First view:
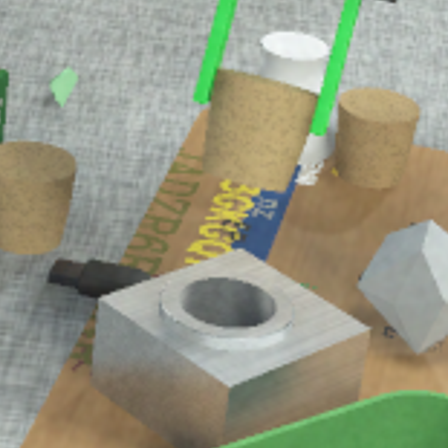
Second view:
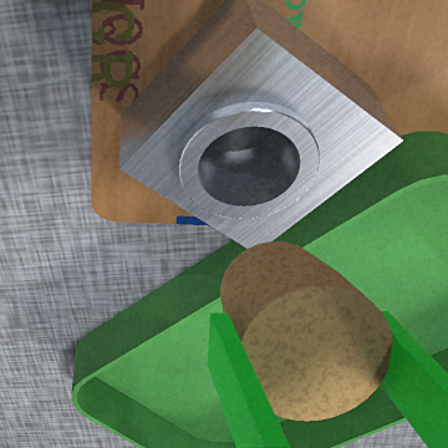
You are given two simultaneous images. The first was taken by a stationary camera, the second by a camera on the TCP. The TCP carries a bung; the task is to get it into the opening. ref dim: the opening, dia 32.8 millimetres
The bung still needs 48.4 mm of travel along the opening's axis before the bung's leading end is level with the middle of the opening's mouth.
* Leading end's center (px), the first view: [243, 179]
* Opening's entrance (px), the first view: [227, 302]
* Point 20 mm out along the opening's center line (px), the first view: [234, 250]
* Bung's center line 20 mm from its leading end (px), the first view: [259, 119]
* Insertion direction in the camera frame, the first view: [-0.14, 0.89, 0.44]
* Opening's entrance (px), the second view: [248, 168]
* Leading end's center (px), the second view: [271, 288]
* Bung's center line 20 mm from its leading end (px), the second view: [296, 327]
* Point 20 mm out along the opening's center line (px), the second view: [257, 207]
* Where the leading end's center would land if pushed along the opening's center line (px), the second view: [247, 179]
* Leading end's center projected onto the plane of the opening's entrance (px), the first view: [225, 309]
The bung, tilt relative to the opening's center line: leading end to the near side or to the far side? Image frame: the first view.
Near side
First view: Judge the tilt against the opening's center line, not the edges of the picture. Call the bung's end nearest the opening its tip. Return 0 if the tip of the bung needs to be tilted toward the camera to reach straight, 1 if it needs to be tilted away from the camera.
1
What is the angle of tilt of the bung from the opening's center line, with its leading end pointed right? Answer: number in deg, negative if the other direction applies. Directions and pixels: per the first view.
-7
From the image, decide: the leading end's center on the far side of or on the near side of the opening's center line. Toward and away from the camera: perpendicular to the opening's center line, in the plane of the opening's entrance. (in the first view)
Near side
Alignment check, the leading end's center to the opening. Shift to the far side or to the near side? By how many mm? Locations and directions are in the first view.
Far side, 4.5 mm
